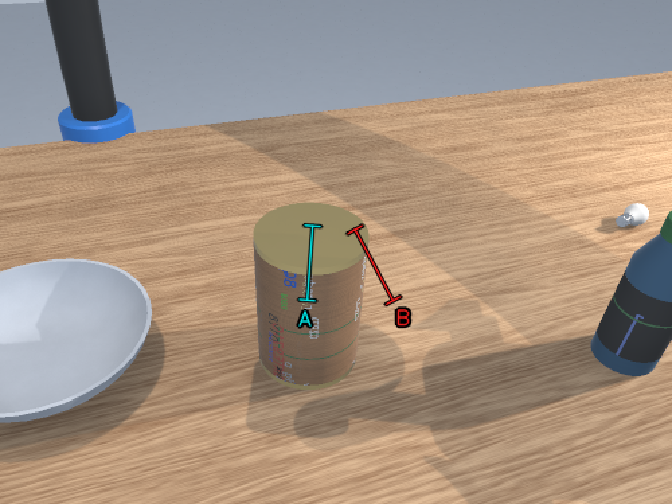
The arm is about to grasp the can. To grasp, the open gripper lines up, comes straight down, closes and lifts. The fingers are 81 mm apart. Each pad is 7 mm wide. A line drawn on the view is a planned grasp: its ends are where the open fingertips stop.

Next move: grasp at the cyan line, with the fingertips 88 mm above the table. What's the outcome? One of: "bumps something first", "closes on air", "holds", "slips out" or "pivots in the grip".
holds
